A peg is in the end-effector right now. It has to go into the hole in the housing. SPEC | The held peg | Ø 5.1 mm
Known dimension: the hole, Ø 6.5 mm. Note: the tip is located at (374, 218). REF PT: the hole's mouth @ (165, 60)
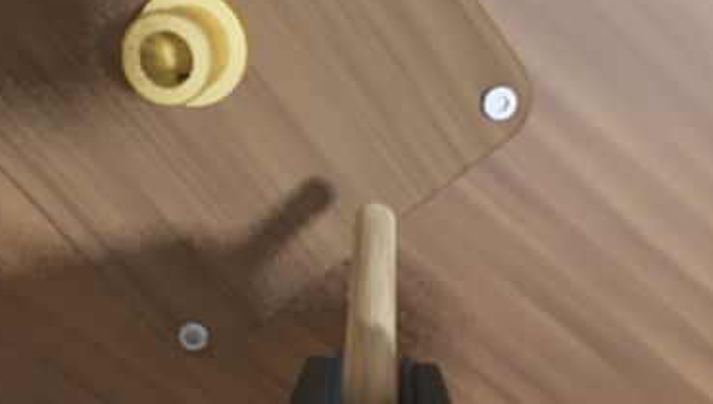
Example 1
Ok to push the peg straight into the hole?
No. Swing the peg's back end 14 degrees up in the image, pivoting on its tip. Move the peg 24.8 mm left and 18.8 mm up in the image. Then guide it straight in.
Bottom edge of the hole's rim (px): (168, 88)
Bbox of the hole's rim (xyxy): [138, 30, 193, 88]
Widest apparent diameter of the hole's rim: 59 px
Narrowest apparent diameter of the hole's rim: 53 px
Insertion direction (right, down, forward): [0.03, -0.42, 0.91]
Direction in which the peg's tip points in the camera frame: [0.03, -0.62, 0.78]
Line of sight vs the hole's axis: 14 degrees
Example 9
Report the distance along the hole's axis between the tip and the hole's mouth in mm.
Can't tell exactly from nearly end-on: probably 0 to 2 mm. A side view would settle it.
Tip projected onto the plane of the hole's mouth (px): (374, 217)
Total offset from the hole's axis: 31.2 mm
